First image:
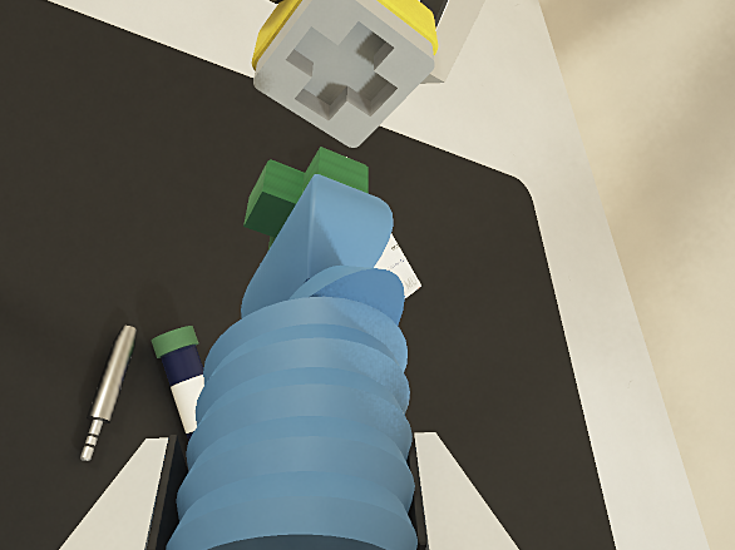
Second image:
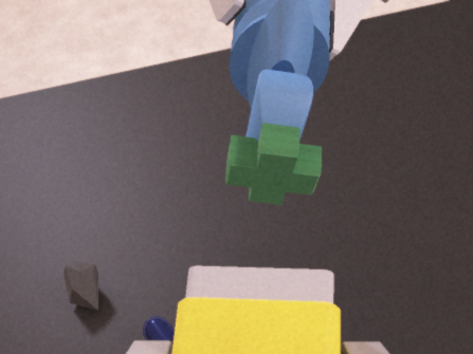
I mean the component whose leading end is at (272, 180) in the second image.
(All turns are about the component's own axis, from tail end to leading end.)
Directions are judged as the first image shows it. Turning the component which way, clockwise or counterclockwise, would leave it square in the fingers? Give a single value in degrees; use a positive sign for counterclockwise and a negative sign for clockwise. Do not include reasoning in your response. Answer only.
25.6
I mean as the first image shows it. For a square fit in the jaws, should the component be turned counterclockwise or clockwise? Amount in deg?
Counterclockwise, 25.6 degrees
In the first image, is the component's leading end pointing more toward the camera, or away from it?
Away
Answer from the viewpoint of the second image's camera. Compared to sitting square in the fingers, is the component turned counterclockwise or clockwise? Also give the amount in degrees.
Counterclockwise, 25.6 degrees
